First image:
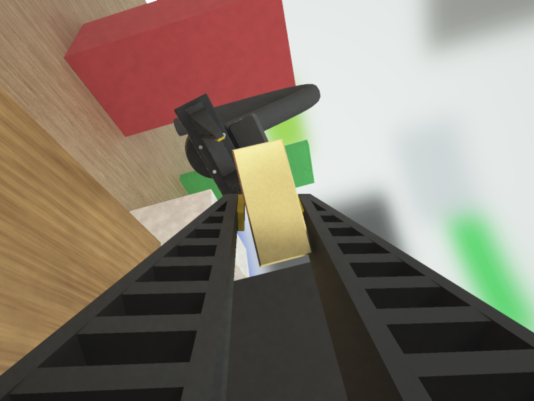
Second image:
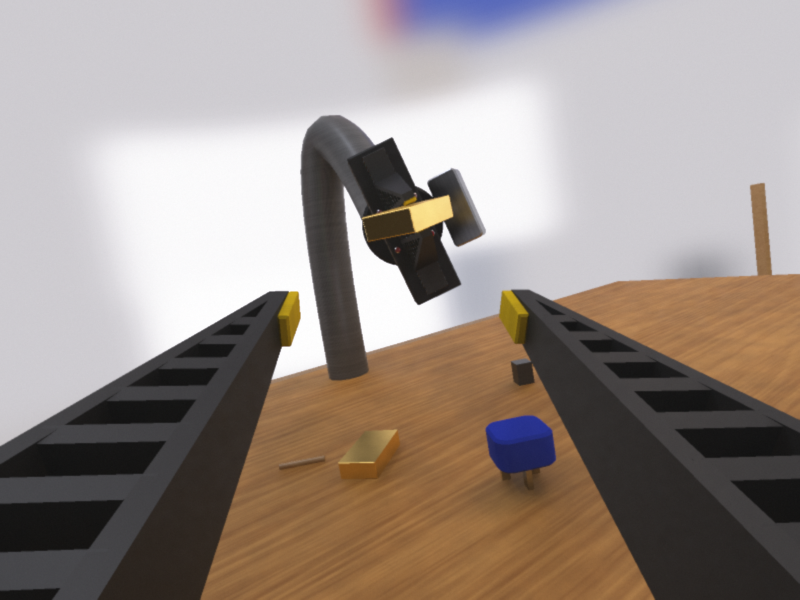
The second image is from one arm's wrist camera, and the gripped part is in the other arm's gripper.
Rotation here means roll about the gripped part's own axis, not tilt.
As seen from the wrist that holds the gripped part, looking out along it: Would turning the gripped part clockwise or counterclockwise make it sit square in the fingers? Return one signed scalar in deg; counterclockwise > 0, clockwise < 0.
-13
